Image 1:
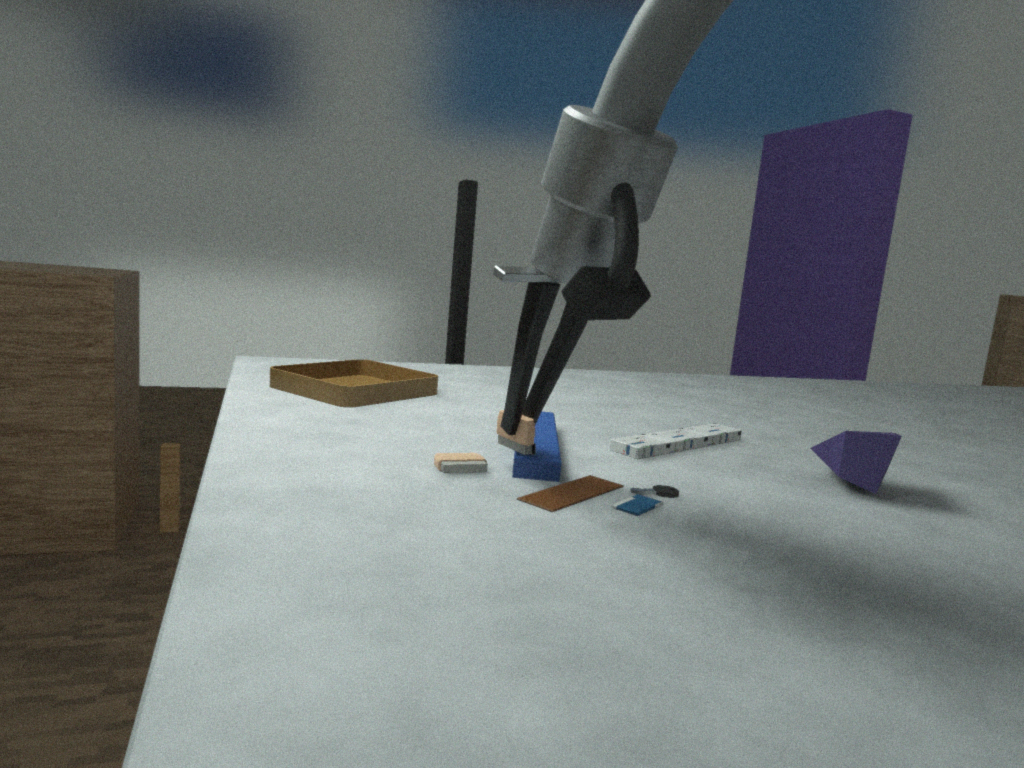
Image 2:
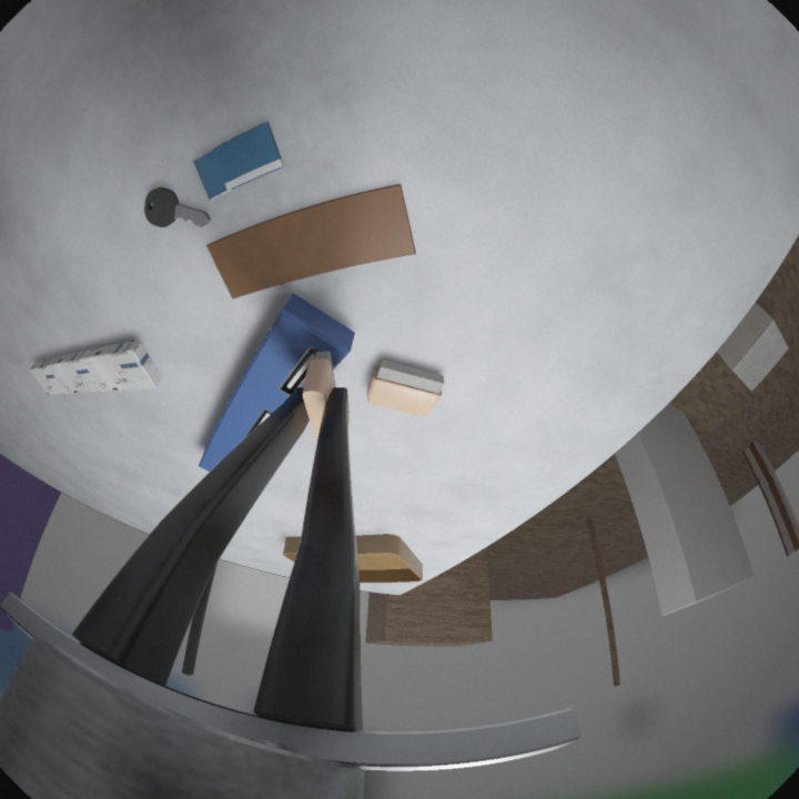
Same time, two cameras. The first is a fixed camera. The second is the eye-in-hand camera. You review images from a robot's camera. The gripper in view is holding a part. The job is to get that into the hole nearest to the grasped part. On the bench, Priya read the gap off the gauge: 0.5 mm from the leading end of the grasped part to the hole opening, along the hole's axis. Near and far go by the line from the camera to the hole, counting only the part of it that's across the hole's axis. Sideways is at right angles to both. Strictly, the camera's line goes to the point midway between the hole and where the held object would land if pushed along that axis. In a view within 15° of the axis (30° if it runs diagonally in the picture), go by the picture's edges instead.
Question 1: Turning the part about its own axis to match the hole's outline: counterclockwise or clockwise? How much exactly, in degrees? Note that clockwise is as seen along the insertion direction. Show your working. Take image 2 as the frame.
Across its leading end, its midline runs from [321, 379] to [334, 379]
Matched to the hole, that would run from [322, 376] to [333, 382]
So it's rolled about 40° counterclockwise
Answer: clockwise, 40 degrees
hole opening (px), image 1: [530, 448]
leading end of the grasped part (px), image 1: [513, 448]
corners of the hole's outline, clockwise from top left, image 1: [526, 442], [534, 443], [534, 454], [526, 454]
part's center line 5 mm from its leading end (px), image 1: [514, 442]
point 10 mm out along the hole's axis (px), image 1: [531, 436]
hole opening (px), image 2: [300, 373]
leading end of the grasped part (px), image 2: [328, 379]
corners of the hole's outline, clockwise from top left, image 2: [311, 347], [323, 355], [290, 395], [279, 389]
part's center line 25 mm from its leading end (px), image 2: [319, 418]
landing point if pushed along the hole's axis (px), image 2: [328, 378]
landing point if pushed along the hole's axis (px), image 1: [513, 449]
